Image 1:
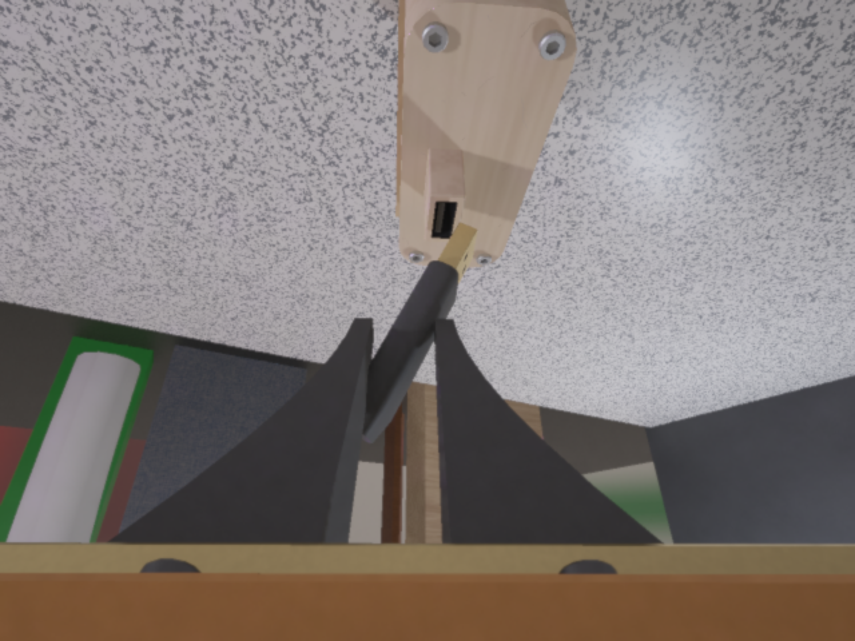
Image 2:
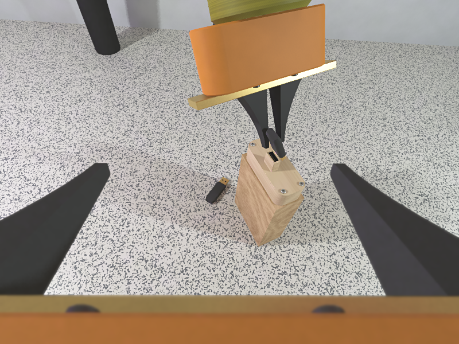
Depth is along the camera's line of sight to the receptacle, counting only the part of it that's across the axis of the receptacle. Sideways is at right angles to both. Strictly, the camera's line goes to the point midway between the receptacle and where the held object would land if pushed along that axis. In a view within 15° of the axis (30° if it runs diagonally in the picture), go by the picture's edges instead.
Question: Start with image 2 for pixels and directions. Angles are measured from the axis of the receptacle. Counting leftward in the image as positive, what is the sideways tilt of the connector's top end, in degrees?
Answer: 14°
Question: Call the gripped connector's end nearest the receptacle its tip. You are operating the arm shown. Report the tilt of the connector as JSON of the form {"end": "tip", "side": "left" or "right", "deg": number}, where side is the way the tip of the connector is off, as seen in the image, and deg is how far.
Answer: {"end": "tip", "side": "right", "deg": 14}
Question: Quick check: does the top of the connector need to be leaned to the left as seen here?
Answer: No.
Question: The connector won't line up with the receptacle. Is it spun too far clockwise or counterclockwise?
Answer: It's spun 3° too far counterclockwise.
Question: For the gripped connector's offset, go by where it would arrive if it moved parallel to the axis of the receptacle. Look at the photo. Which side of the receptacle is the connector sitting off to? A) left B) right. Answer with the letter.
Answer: B
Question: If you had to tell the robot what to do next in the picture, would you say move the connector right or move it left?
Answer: I'd say move it left.
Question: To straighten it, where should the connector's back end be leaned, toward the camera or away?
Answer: It should be leaned away from the camera.
